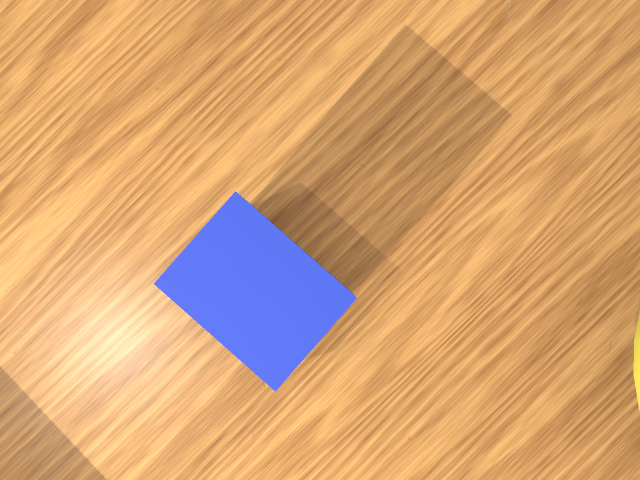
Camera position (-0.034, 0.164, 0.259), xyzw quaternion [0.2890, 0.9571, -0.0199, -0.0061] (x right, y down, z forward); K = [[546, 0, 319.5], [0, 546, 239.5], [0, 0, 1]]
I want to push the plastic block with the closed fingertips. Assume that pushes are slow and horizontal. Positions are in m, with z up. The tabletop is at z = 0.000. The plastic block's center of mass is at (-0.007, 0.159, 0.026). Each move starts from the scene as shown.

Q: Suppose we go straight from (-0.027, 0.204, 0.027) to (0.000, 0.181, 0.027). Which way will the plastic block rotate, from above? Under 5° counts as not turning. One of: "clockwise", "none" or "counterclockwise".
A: clockwise

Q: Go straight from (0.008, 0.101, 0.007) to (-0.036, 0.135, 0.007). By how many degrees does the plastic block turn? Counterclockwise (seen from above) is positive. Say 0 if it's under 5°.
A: -41

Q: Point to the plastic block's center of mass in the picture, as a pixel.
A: (262, 287)
